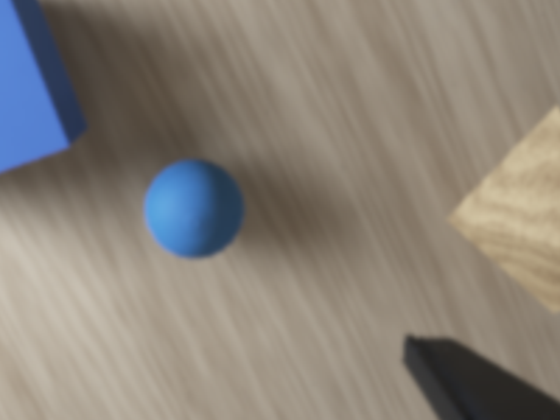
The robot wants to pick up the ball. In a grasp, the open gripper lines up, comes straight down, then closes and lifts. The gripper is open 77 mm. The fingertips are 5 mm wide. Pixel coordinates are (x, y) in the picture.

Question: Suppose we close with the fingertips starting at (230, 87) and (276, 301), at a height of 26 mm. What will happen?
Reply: The fingers miss it, and close on air.
